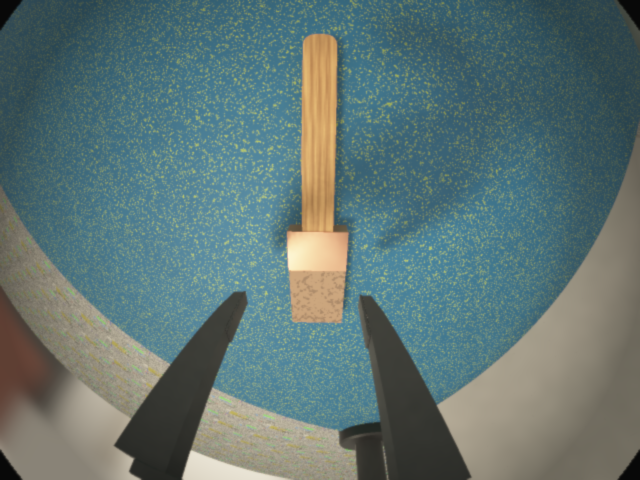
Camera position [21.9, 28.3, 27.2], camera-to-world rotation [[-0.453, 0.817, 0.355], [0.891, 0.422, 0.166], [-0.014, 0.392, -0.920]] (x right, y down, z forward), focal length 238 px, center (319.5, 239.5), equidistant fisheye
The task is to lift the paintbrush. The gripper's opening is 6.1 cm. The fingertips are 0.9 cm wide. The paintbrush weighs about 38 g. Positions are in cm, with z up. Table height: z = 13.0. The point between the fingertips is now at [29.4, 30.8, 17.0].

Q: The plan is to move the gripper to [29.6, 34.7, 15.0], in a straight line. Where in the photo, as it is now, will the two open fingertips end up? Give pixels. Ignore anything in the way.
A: [310, 305] and [401, 304]

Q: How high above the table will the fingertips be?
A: 2.0 cm

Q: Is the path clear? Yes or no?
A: Yes
